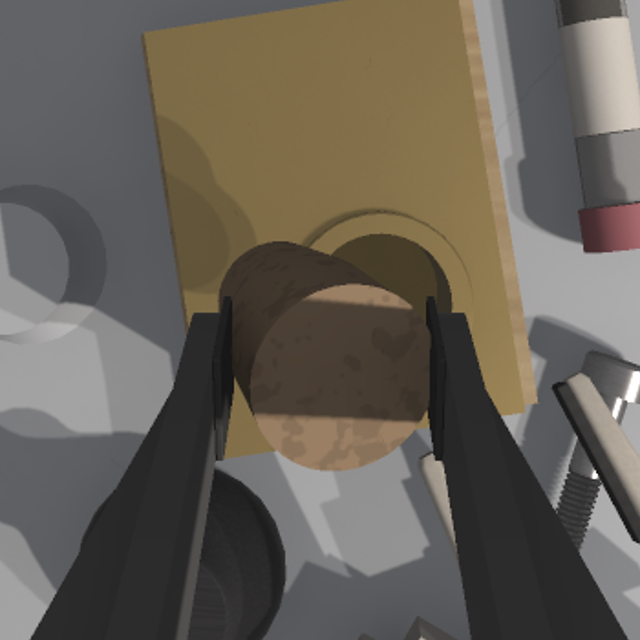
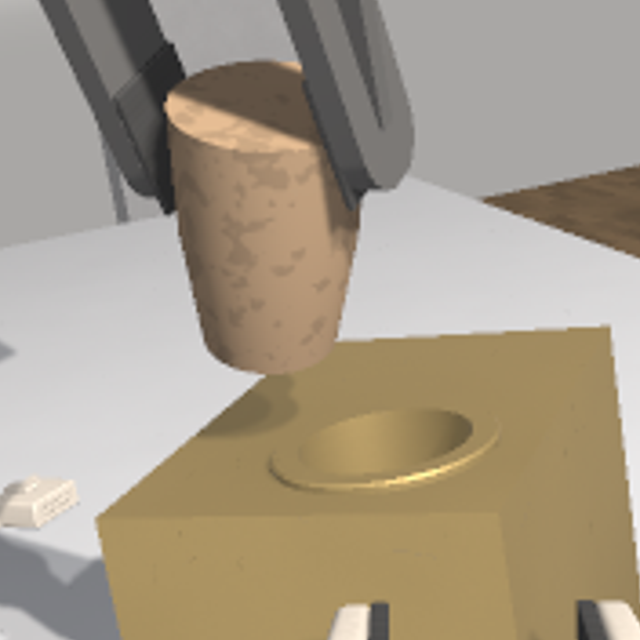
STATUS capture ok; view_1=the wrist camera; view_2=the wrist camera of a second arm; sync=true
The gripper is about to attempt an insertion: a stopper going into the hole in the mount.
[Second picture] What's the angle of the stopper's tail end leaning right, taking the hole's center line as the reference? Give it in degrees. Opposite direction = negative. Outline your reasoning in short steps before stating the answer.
Leading end at (270, 334)
30 mm back along its center line: (268, 142)
If it were straight, that would be at (231, 120)
The difference has a component of 34.0 px right
At about 7.71 px/mm, that's 34.0 / 7.71 = 4.4 mm
Its tail end leans asin(4.4 / 30) = 8° that way, so its leading end points left
Answer: +8
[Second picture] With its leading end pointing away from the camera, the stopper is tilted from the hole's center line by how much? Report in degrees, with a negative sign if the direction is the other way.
+21
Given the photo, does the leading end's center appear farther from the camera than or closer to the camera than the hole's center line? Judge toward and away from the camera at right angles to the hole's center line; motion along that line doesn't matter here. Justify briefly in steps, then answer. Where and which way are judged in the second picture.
Leading end at (270, 334), hole at (385, 439)
Gap along the axis ≈ 14.3 mm
Pushed straight in, it lands at (288, 430)
Its miss has a component of 25.6 px farther from the camera
Scale that way ≈ 2.35 px/mm
Offset = 25.6 / 2.35 = 10.9 mm
Answer: farther
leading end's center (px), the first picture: (276, 298)
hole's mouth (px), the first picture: (380, 304)
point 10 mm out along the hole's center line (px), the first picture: (382, 310)
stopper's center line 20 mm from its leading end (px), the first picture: (312, 340)
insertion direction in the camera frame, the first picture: [0.02, 0.03, 1.00]
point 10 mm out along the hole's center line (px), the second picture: (373, 369)
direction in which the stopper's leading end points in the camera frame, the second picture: [-0.05, 0.82, 0.57]
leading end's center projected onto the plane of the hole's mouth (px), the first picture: (281, 291)
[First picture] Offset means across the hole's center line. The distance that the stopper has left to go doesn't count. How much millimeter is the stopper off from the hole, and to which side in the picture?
16.8 mm to the left
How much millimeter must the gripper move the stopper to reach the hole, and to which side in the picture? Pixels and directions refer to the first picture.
16.8 mm to the right
